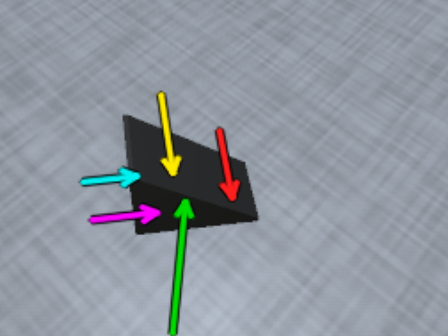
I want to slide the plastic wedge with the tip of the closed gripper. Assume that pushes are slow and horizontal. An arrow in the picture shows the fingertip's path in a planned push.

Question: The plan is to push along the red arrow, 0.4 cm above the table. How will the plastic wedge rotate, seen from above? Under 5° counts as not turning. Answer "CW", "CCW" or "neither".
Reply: CW
